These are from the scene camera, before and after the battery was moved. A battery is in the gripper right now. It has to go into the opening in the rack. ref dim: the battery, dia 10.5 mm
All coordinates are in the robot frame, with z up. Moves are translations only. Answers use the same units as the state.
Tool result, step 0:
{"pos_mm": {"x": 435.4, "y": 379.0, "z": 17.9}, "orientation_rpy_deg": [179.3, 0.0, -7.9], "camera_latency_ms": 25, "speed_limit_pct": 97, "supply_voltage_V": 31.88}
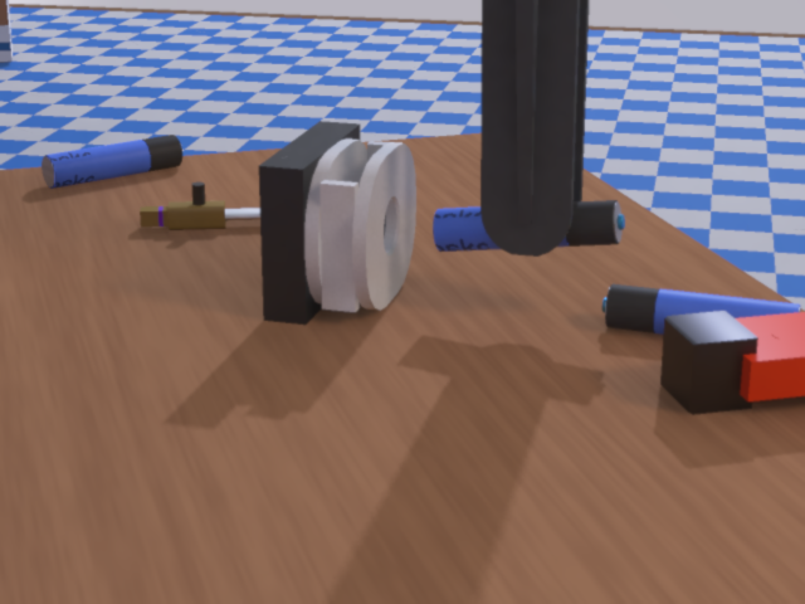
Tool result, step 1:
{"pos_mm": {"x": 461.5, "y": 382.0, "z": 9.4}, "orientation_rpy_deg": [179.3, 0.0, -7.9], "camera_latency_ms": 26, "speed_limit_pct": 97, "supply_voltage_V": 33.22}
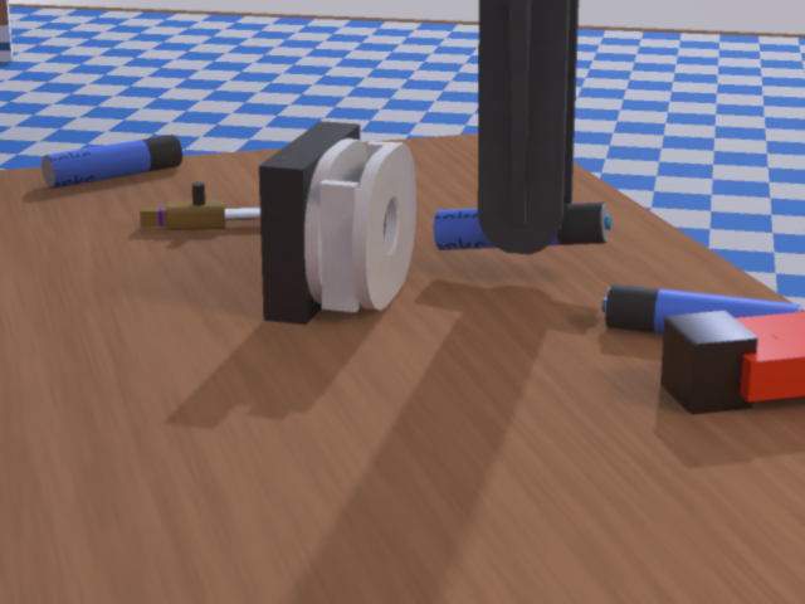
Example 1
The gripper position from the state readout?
{"x": 461.5, "y": 382.0, "z": 9.4}
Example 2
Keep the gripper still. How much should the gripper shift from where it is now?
{"x": 0.0, "y": 0.0, "z": 0.0}
